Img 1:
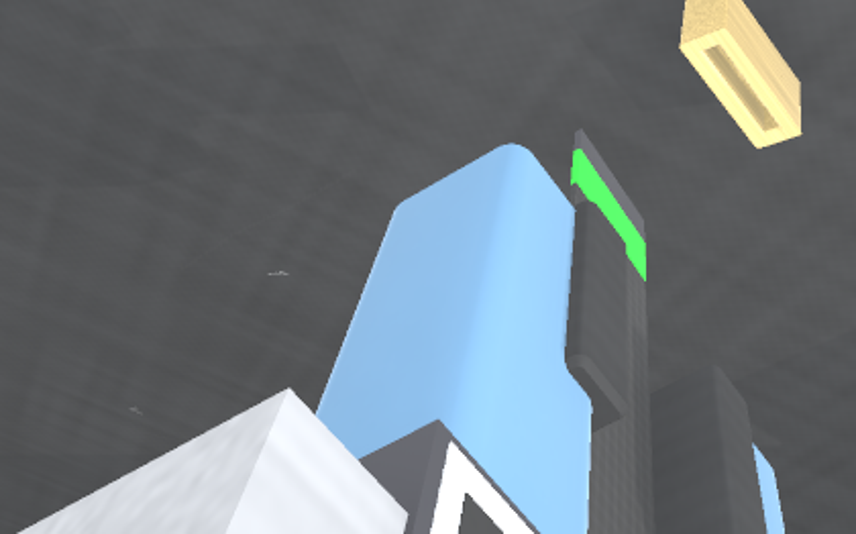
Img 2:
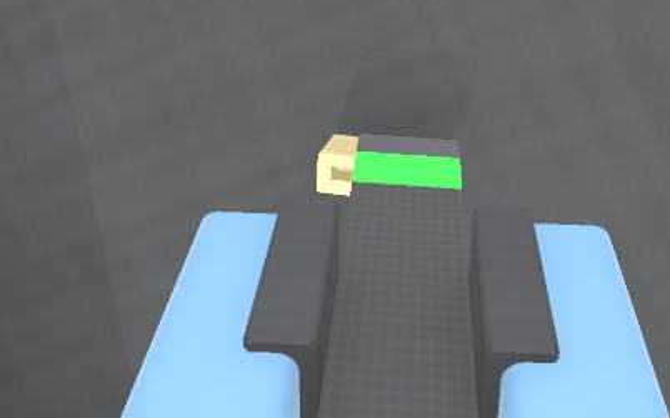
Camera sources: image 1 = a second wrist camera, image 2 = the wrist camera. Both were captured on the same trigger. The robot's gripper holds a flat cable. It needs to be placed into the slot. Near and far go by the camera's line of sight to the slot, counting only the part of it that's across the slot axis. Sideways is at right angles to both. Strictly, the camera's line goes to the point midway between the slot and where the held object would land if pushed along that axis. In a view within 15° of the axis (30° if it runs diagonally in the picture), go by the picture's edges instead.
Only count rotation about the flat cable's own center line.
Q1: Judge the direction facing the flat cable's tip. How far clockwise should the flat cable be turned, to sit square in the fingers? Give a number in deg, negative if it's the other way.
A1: 2
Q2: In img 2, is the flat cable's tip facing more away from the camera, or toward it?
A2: away
